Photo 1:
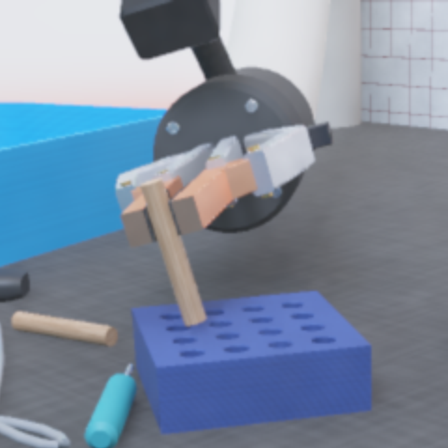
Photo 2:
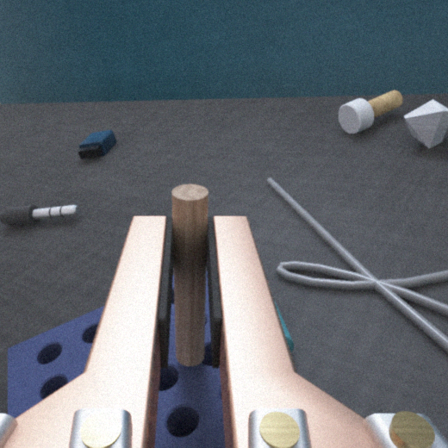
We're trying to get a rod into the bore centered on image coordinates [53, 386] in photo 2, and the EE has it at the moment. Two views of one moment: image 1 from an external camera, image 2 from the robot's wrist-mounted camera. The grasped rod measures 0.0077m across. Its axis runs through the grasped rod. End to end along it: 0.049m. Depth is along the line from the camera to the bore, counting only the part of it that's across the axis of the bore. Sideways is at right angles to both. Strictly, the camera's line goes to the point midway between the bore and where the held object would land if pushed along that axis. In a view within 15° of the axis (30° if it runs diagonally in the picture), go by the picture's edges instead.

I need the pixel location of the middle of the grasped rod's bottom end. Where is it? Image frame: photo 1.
[195, 321]

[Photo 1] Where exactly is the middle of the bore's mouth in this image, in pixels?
[312, 327]

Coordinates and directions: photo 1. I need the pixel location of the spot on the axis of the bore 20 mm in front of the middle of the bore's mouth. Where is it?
[311, 268]

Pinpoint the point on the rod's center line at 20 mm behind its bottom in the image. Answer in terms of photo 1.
[177, 265]

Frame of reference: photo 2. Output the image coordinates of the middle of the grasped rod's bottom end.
[190, 354]

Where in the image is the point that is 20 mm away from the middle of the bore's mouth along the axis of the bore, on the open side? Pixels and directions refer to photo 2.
[21, 336]

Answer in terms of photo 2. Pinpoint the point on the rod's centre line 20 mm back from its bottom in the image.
[190, 296]

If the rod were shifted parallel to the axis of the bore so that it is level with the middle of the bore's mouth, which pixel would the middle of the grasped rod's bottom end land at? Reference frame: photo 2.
[191, 359]

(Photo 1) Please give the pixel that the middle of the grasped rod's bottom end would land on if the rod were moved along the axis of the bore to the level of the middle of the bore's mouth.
[195, 326]

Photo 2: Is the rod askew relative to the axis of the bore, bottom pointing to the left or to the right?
Left

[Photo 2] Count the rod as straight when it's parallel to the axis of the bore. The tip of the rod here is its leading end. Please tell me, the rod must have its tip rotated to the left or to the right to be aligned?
To the right.

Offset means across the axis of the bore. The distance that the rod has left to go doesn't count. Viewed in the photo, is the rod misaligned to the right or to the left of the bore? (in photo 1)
Left

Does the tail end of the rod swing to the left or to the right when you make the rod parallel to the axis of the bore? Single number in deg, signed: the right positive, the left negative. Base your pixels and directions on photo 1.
14

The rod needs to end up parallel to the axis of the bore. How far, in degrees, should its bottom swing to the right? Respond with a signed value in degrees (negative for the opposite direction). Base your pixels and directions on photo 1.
-14
